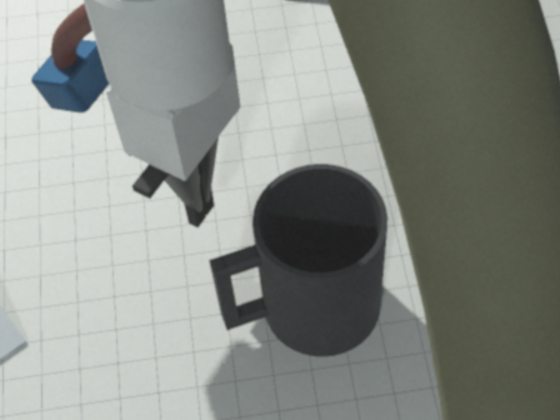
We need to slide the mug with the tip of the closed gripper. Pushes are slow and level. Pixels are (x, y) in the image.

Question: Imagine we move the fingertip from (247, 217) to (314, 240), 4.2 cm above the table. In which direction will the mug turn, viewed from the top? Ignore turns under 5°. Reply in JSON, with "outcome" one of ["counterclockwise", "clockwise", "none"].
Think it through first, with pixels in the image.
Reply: In the image, it goes mostly right.
The center of mass is at (311, 272).
The push's line passes above the center of mass.
Pushing right, above the center of mass, turns it clockwise.
Answer: {"outcome": "clockwise"}
